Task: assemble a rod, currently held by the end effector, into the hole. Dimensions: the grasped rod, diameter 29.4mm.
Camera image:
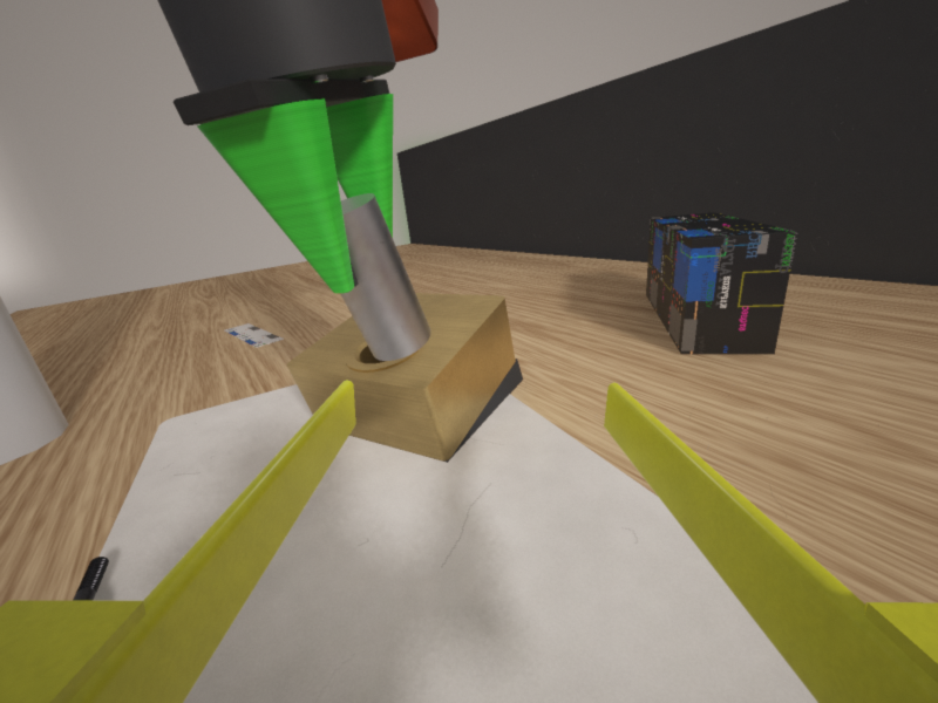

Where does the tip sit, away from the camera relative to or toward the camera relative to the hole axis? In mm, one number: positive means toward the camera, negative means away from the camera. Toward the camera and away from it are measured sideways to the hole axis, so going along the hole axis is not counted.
32.9
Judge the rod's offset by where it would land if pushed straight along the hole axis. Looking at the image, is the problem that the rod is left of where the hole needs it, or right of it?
It's right of it.
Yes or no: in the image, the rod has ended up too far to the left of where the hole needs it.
No
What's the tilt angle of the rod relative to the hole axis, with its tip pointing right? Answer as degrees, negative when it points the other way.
6
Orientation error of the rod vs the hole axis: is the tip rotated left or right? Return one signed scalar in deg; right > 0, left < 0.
6
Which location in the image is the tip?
(401, 341)
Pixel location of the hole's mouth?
(384, 346)
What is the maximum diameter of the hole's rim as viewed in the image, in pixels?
54 px
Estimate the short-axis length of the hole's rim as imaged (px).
24 px
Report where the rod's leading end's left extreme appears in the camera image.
(372, 353)
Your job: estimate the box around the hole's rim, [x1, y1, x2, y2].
[358, 332, 410, 361]
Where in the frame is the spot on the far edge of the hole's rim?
(380, 335)
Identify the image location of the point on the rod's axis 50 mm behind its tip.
(354, 242)
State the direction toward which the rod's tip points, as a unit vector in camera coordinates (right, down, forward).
[0.29, 0.78, 0.55]
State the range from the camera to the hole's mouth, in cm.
22.9 cm
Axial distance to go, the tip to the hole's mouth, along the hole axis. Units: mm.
16.5 mm
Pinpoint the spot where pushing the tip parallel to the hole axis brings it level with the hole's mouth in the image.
(411, 369)
